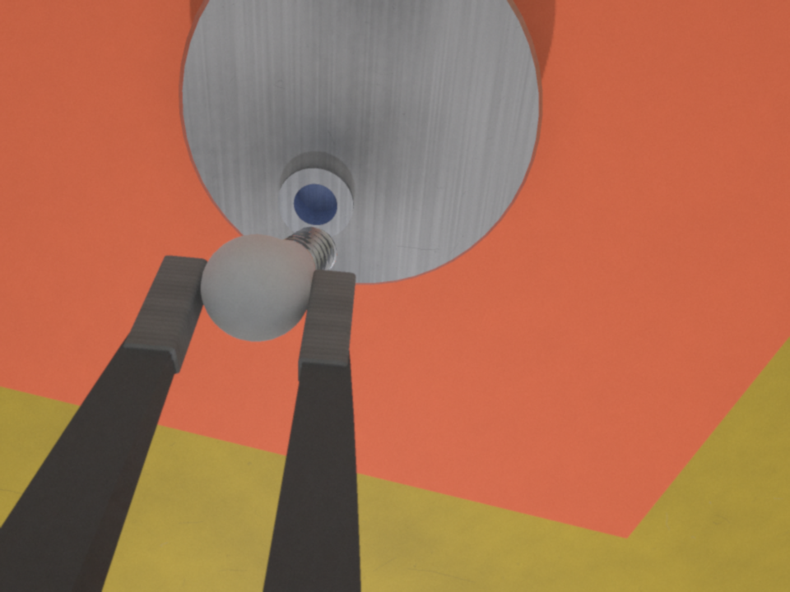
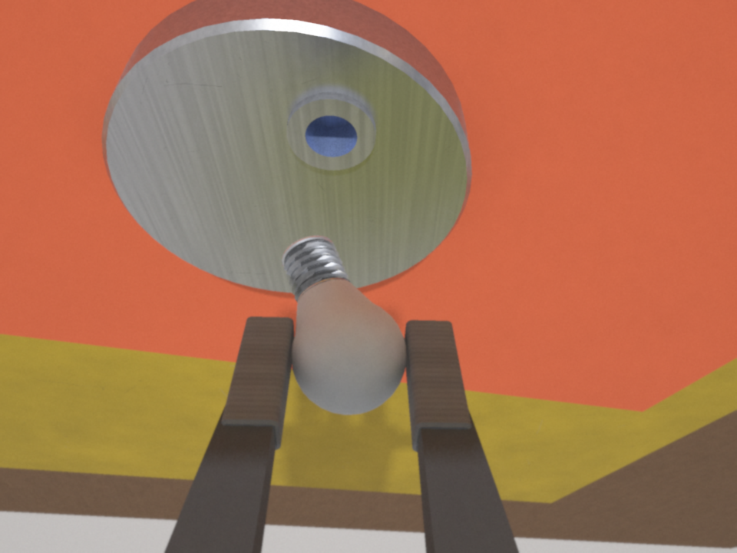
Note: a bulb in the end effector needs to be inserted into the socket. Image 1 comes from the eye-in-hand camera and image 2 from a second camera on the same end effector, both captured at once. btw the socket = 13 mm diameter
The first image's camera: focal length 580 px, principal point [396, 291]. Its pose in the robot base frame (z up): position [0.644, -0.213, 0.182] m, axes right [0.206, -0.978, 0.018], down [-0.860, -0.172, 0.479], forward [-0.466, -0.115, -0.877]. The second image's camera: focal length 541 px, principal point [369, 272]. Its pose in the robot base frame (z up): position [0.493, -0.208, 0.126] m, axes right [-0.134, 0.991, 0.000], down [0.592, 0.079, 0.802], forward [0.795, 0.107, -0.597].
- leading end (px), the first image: [315, 249]
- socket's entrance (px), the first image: [315, 205]
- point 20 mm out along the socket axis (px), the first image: [307, 231]
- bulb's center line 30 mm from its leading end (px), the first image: [244, 296]
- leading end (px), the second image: [307, 252]
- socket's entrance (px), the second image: [331, 137]
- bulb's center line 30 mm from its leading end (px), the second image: [357, 376]
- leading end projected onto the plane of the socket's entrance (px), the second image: [317, 143]
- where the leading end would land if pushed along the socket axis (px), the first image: [328, 199]
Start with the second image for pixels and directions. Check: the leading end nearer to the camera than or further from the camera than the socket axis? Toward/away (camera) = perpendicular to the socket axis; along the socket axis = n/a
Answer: further
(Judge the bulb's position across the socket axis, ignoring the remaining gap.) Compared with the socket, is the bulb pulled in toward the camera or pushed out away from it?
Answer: Pushed out
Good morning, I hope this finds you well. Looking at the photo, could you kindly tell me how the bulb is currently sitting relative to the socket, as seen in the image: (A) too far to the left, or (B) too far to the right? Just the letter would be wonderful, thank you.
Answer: A
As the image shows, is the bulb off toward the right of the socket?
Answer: No
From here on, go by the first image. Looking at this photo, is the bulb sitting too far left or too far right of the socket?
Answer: It's sitting too far right.
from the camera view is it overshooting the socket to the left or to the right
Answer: to the right
